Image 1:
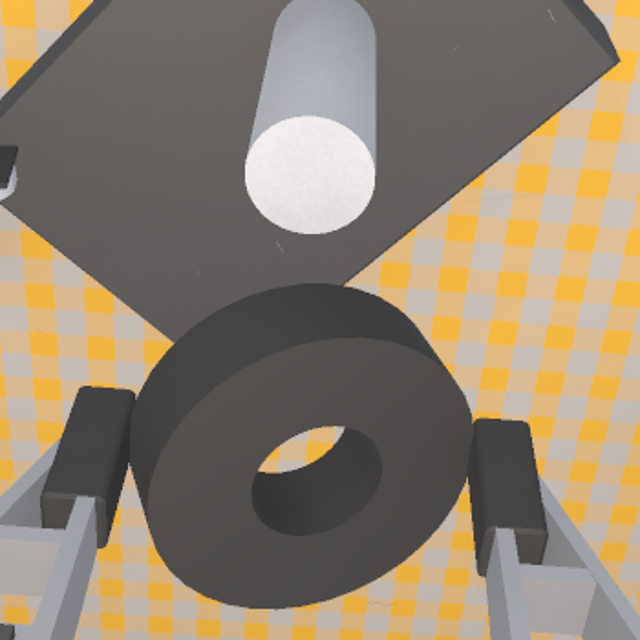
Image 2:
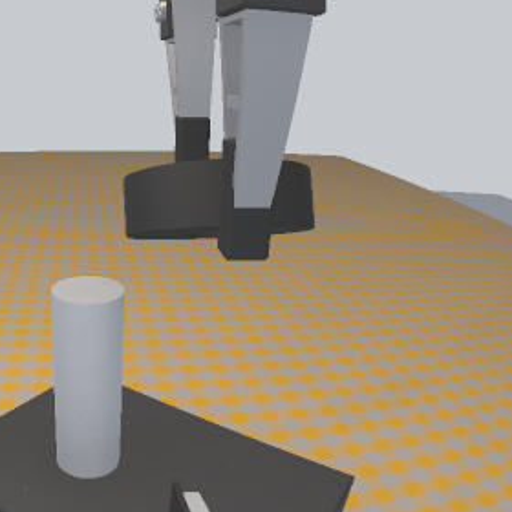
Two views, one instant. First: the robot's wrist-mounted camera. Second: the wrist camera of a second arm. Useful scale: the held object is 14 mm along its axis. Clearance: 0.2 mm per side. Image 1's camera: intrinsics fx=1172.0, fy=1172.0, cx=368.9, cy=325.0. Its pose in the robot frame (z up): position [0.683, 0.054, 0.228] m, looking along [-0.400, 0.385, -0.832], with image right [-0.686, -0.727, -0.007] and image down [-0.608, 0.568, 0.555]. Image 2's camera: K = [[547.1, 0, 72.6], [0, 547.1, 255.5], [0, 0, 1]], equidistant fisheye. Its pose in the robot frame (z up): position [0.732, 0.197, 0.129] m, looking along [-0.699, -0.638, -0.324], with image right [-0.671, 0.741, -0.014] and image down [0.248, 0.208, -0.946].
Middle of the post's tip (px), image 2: (87, 289)
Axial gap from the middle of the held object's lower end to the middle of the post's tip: 14.7 mm
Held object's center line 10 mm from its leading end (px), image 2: (218, 194)
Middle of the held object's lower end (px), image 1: (288, 421)
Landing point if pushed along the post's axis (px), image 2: (216, 288)
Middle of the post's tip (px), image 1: (310, 176)
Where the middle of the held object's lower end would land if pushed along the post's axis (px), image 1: (294, 364)
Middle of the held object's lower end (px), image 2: (220, 233)
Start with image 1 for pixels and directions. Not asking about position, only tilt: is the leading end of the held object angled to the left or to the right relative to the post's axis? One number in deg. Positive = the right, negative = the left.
-20.2
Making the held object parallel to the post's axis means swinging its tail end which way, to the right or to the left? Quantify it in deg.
Left, 20.2°
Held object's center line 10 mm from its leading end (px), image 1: (308, 462)
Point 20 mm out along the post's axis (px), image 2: (87, 212)
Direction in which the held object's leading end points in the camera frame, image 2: [0.04, 1.00, -0.03]
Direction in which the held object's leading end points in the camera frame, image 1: [-0.34, -0.52, 0.78]
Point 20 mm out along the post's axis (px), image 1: (302, 246)
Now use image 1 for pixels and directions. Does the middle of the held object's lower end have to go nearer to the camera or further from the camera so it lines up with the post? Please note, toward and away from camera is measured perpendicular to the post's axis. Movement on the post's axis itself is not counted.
Nearer
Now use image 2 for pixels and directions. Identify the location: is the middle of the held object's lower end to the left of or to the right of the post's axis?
Right
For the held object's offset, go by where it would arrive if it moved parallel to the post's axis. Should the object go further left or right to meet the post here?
left
